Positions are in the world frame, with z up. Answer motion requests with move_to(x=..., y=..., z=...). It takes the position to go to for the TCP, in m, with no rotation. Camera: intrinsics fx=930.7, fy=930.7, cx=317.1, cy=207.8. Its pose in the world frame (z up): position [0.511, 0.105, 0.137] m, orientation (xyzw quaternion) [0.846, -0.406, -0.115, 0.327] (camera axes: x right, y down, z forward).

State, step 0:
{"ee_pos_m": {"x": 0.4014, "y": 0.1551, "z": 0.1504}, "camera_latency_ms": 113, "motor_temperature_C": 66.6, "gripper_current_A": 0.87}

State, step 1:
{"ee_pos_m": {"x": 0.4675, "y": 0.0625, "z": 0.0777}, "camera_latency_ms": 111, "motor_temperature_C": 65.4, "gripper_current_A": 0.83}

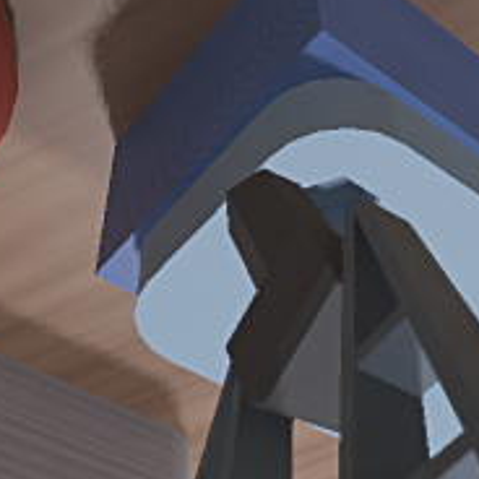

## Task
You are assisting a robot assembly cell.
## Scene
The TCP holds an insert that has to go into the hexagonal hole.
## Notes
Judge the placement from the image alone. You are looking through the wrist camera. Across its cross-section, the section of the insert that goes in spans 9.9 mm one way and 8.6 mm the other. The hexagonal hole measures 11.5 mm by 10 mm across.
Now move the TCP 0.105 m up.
move_to(x=0.4675, y=0.0625, z=0.1827)
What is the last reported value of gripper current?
0.83 A
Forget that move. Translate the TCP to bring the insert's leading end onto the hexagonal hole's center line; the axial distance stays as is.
move_to(x=0.4656, y=0.0489, z=0.0777)
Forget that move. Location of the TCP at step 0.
{"x": 0.4014, "y": 0.1551, "z": 0.1504}
